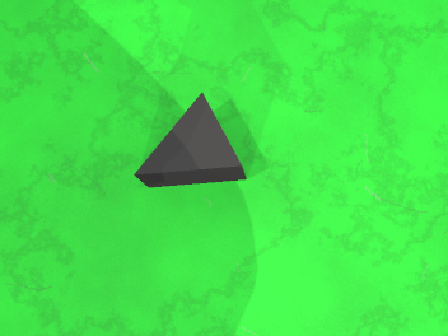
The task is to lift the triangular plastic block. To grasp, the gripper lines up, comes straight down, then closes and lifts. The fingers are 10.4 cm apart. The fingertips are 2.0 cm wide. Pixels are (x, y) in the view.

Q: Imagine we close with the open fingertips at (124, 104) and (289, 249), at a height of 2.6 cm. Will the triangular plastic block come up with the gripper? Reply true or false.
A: true
